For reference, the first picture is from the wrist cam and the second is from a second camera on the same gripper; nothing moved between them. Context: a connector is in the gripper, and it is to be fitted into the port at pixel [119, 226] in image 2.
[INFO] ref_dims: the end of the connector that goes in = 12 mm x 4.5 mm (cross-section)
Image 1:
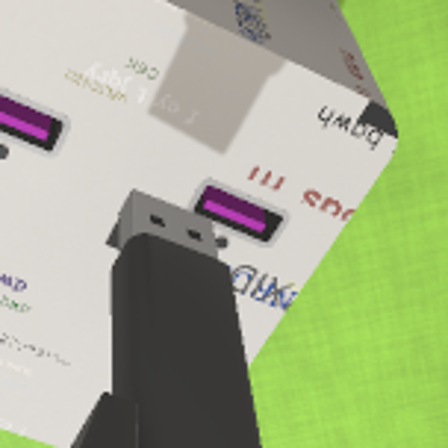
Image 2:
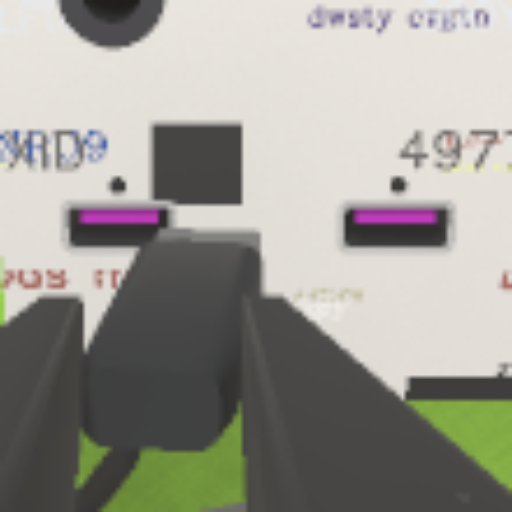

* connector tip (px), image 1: (165, 216)
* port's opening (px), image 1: (238, 214)
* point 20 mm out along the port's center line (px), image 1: (248, 294)
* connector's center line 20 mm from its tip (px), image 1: (174, 312)
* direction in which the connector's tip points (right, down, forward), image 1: [-0.06, -0.61, 0.79]
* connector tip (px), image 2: (210, 247)
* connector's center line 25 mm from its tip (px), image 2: (184, 315)
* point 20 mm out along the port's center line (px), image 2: (103, 280)
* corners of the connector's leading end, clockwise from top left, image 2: (159, 227), (261, 231), (260, 267), (159, 264)
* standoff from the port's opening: 8.8 mm
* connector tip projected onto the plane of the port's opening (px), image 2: (212, 225)
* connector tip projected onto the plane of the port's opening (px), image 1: (165, 184)
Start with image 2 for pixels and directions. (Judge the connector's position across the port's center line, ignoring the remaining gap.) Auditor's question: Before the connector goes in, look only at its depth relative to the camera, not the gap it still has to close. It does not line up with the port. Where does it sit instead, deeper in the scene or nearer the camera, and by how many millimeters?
Nearer the camera, 2.5 mm
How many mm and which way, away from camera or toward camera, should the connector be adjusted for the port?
2.5 mm away from the camera.
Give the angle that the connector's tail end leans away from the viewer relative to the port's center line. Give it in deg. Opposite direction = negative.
-1
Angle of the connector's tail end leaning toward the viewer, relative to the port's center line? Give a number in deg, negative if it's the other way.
+1
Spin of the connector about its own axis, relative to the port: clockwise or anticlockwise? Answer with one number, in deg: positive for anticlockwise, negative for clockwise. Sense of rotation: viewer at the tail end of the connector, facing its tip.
-1
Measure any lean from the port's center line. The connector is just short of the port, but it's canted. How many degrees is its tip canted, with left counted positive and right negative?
-4°
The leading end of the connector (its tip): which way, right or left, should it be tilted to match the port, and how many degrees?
Left, 4°
